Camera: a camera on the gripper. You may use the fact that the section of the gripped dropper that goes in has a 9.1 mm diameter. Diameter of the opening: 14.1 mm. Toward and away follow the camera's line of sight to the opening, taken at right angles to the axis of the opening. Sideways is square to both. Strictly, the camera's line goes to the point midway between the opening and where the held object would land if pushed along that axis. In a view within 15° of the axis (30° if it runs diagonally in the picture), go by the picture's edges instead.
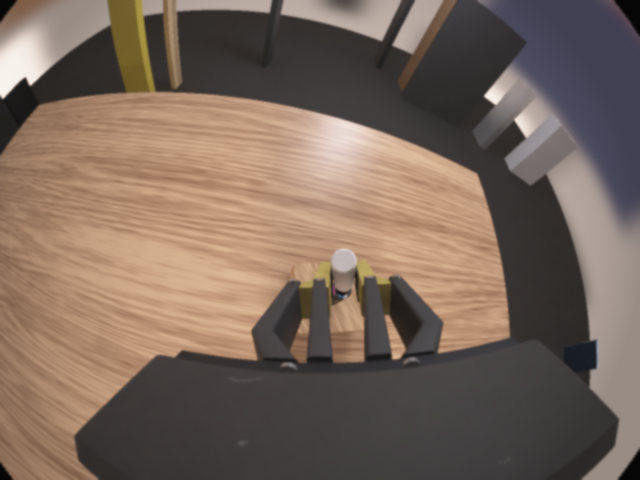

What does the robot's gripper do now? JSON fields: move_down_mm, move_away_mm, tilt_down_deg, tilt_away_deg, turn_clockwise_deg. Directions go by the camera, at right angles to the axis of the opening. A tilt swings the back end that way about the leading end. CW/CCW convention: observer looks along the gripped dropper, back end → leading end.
{"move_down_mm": -2.7, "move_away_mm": 4.1, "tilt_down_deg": 10, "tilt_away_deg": 18, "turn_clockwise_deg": 0}
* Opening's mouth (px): (342, 289)
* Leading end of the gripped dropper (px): (343, 291)
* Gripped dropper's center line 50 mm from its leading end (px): (343, 278)
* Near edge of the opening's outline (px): (336, 292)
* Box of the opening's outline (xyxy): [335, 282, 348, 295]
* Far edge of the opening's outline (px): (347, 286)
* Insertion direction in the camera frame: [-0.24, 0.39, 0.89]

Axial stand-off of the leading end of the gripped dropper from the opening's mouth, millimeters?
Hard to tell at this size: about 0 to 22 mm. A closer look would settle it.
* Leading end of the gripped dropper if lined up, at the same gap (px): (345, 287)
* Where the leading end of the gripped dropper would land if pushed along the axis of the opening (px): (340, 293)
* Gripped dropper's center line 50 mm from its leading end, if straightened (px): (365, 278)
